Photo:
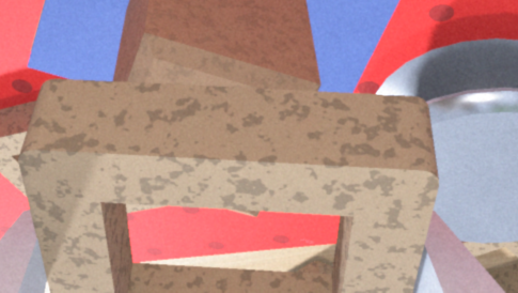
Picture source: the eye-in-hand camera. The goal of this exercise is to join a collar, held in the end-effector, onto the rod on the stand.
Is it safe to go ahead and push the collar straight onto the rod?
No. Tilt the collar's rear end 4.1° to the right and 11.6° nearer to the camera, pivoting on its leading end. Turn it 19.0° clockwise, as seen from its rear end. Shift the collar 3.5 mm to the left and 2.3 mm further from the camera. Then push it straight on.

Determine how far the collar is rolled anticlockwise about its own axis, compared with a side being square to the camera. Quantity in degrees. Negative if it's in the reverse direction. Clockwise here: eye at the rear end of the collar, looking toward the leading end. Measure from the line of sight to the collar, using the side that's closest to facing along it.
+2.7
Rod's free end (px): [204, 139]
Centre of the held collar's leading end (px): [232, 206]
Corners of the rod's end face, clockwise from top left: [153, 57], [302, 101], [249, 213], [110, 176]
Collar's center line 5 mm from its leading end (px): [229, 242]
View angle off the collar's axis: 52.7°
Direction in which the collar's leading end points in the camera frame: [0.08, -0.67, 0.74]
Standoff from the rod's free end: 15.8 mm
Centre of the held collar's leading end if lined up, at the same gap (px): [202, 221]
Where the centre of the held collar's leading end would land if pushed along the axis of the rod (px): [230, 126]
